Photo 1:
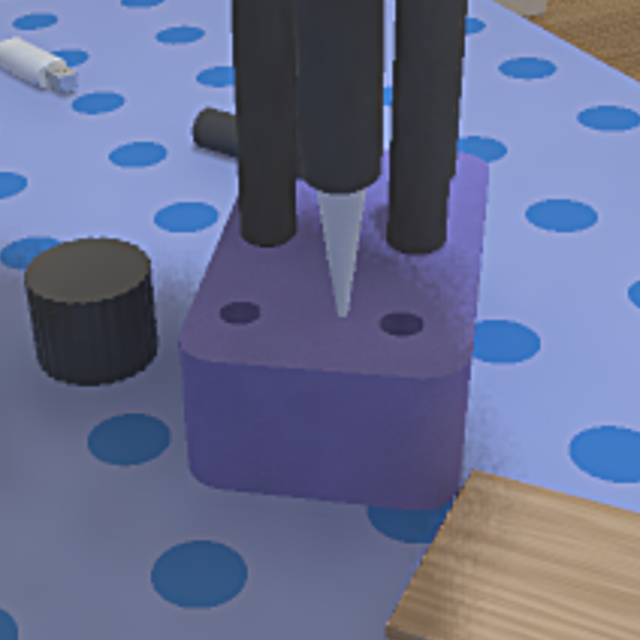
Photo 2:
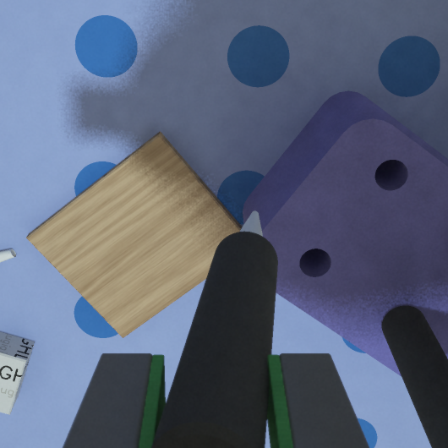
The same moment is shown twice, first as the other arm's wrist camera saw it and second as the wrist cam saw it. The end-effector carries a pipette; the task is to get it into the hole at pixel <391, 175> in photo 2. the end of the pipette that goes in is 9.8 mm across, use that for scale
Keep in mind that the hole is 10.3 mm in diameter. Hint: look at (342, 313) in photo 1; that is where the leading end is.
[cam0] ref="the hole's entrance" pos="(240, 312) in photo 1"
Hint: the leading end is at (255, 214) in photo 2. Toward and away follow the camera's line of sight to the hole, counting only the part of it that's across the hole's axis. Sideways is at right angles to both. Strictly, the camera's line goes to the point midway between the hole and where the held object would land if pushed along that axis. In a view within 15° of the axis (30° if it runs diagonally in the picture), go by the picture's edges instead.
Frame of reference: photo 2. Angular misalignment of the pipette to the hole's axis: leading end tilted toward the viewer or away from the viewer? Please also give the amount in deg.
7 degrees away

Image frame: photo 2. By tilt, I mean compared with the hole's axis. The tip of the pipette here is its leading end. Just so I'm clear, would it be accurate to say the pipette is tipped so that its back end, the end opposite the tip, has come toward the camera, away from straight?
Yes

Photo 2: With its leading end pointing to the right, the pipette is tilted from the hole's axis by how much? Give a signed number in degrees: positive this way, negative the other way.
4

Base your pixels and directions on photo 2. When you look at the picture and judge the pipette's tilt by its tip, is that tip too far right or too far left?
The tip is too far right.

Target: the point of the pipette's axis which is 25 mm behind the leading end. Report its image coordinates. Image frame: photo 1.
(341, 212)

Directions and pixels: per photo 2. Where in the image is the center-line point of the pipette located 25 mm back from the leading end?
(248, 246)

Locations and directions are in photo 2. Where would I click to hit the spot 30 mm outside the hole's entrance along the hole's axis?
(419, 213)

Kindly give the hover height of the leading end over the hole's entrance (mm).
23.5

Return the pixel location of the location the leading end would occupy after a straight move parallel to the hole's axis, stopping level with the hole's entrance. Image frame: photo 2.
(250, 184)

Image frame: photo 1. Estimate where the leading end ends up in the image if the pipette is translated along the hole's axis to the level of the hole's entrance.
(341, 406)

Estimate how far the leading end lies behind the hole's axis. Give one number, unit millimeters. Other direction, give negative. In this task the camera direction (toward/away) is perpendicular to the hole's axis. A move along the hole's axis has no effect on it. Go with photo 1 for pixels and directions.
-38.0

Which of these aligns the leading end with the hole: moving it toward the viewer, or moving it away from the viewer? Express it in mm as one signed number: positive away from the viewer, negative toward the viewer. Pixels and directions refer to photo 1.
38.0
